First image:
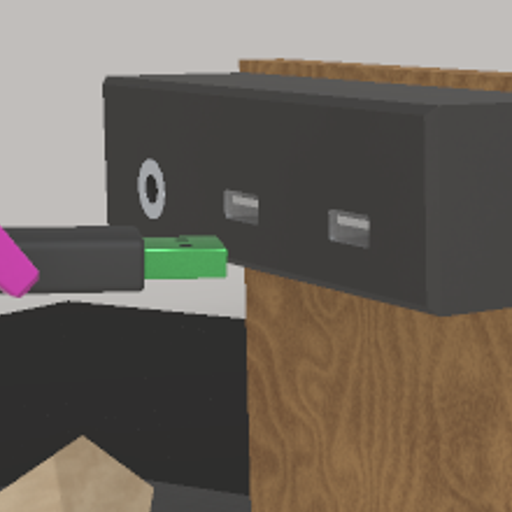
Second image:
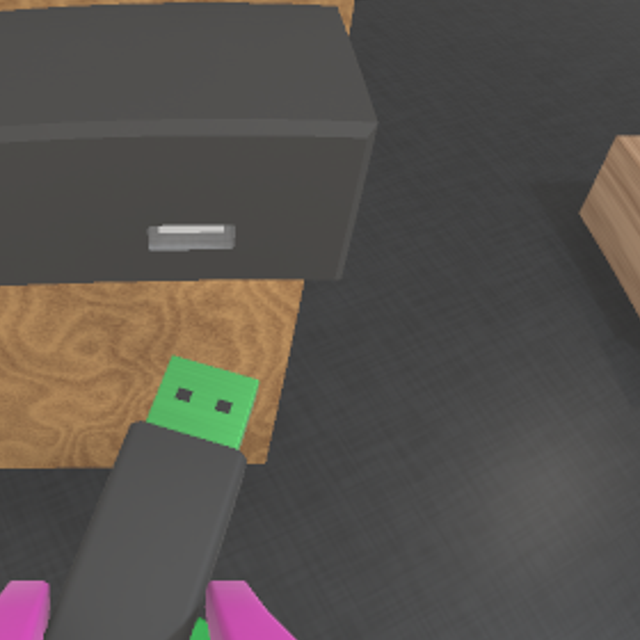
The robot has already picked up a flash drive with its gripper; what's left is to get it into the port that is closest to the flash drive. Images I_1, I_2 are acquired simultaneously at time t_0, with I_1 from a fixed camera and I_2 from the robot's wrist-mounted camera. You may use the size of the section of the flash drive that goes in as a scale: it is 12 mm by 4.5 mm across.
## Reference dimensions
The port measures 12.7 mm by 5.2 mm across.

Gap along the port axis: 23 mm
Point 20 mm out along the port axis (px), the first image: [234, 238]
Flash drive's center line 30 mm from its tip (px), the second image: [141, 577]
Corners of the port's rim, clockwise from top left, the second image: [147, 226], [236, 224], [233, 249], [148, 250]
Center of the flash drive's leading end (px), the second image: [214, 376]
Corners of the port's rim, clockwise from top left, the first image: [328, 208], [368, 216], [369, 248], [329, 240]
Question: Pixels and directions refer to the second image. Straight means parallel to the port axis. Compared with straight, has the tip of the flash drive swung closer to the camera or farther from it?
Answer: farther
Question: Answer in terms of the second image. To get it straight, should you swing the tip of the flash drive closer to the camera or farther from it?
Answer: closer
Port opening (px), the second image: [191, 237]
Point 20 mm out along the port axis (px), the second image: [198, 347]
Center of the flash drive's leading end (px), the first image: [222, 256]
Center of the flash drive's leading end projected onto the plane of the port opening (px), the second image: [205, 248]
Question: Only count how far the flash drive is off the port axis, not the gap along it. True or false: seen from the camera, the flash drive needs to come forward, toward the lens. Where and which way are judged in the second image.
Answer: True
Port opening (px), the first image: [348, 228]
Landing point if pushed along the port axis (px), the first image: [355, 243]
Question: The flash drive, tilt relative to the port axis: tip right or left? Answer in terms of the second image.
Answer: Right
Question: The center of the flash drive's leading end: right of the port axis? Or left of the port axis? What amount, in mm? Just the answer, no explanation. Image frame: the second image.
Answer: Right, 2 mm
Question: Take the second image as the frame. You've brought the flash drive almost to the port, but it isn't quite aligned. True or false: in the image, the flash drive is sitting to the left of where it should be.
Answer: False
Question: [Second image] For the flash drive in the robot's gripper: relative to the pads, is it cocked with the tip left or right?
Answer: Right
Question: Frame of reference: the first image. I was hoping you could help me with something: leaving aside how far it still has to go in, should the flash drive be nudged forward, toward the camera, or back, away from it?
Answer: back
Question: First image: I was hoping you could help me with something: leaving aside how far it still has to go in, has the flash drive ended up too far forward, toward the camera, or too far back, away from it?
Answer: forward
